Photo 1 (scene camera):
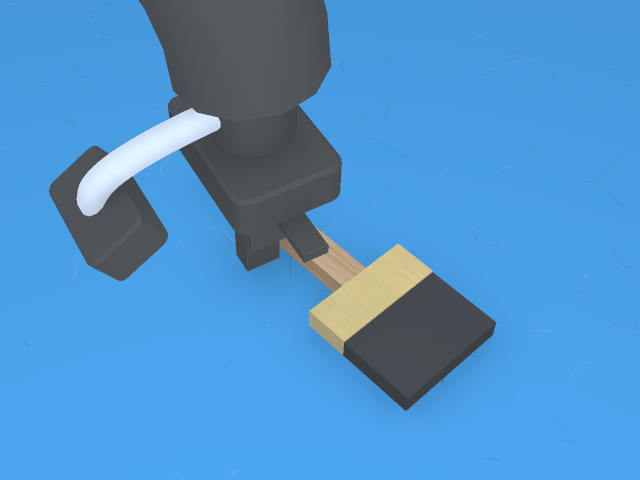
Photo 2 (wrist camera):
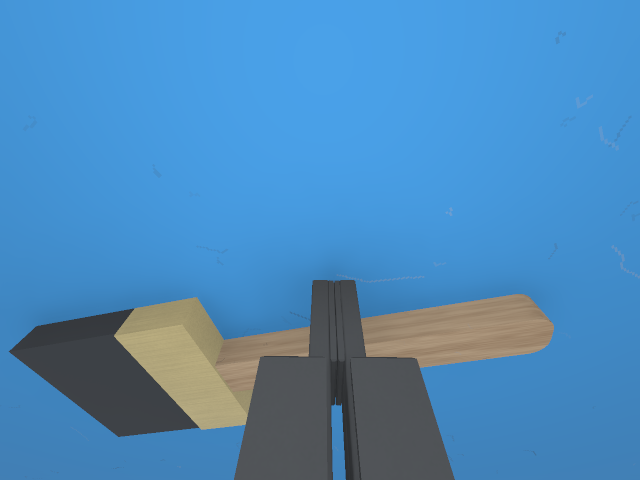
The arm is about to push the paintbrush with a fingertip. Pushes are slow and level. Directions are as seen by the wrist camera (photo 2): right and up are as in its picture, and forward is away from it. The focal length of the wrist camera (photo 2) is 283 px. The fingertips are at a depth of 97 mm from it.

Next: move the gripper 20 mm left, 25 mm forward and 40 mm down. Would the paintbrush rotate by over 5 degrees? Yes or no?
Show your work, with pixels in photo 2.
The push goes from (333, 302) to (285, 381).
In photo 2, it goes mostly down.
The center of mass is at (223, 367).
The push's line passes right of the center of mass.
Pushing down, right of the center of mass, turns it clockwise.
Answer: Yes

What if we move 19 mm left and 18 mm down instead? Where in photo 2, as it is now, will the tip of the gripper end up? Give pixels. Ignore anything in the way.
(278, 355)

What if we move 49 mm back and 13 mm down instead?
(346, 441)
